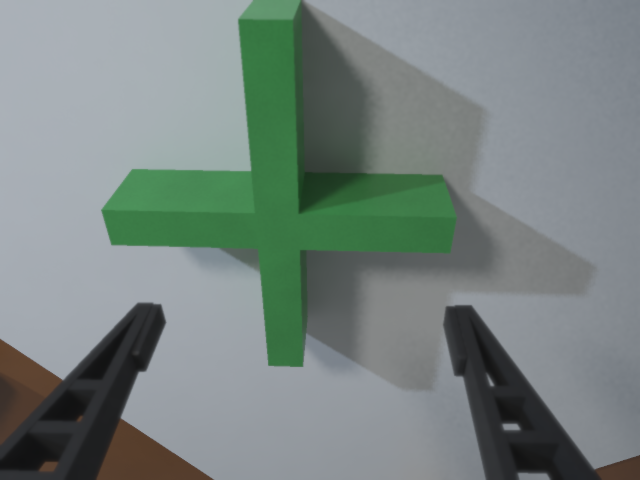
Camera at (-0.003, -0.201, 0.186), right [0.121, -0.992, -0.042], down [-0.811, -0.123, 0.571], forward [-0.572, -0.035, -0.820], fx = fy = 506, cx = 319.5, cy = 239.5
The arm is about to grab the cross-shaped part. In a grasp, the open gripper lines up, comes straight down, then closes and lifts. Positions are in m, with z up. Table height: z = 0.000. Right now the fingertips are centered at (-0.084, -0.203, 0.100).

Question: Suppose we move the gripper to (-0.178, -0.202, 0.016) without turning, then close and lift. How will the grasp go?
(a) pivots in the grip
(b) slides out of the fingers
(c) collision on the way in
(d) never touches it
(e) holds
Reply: e

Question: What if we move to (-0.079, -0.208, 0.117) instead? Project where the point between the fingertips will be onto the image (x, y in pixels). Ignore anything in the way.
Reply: (321, 358)

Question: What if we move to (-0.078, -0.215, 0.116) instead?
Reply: (362, 354)

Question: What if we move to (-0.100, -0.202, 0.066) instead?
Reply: (302, 275)

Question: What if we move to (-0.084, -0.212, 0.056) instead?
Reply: (342, 217)
